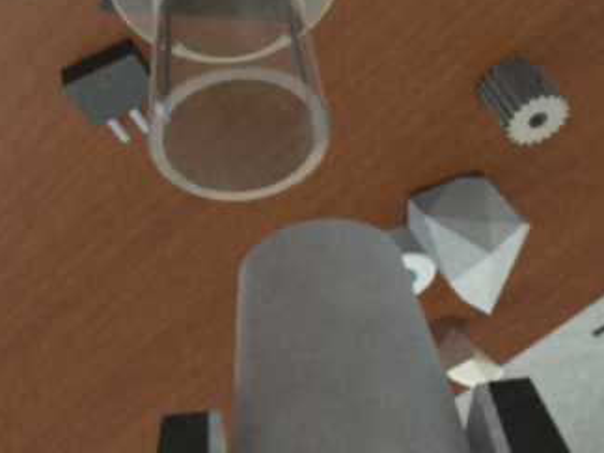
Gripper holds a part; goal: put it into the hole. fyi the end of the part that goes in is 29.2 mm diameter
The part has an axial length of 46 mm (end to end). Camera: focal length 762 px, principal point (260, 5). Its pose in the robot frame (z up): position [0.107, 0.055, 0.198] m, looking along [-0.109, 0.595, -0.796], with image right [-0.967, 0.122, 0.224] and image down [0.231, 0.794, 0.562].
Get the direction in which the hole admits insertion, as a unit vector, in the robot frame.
[-0.14, 0.04, -0.99]
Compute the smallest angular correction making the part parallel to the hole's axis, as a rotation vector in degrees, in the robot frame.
[0, -1, 0]
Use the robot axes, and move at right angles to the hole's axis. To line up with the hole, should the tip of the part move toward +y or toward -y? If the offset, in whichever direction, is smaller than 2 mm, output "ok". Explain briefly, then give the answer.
Move to the right ≈ -10.8 mm, along [-0.99, 0.03, 0.14]
Move further from the camera ≈ 3.0 mm, along [0.03, 1.00, 0.03]
y: -10.8 × 0.03 + 3.0 × 1.0 = 2.7 mm
Answer: +y
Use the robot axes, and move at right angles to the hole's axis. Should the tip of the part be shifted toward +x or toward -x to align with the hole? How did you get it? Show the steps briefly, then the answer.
Move to the right ≈ -10.8 mm, along [-0.99, 0.03, 0.14]
Move further from the camera ≈ 3.0 mm, along [0.03, 1.00, 0.03]
x: -10.8 × -0.99 + 3.0 × 0.03 = 10.8 mm
Answer: +x
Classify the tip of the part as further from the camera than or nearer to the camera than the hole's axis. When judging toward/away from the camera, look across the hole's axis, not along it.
Nearer
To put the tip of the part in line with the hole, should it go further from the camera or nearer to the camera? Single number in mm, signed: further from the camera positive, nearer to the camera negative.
3.0
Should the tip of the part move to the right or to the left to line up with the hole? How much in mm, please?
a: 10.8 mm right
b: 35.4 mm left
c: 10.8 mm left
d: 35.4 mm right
c
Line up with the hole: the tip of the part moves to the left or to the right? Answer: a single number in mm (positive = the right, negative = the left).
-10.8
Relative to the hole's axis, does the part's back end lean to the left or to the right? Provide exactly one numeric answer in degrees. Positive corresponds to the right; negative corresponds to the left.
-1
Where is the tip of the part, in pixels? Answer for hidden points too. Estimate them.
(321, 274)
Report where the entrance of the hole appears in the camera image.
(240, 138)
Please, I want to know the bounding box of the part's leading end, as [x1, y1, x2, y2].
[238, 218, 402, 322]
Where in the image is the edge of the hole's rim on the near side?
(230, 79)
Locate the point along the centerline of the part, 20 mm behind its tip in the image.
(341, 401)
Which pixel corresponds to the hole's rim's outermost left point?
(163, 149)
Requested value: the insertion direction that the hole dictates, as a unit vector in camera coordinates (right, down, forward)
[-0.08, -0.56, 0.83]
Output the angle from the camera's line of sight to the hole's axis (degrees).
44°
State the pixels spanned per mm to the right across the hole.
5.1
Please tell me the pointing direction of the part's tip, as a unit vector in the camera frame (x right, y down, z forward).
[-0.07, -0.56, 0.83]
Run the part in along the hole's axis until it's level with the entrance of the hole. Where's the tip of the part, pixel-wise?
(293, 120)
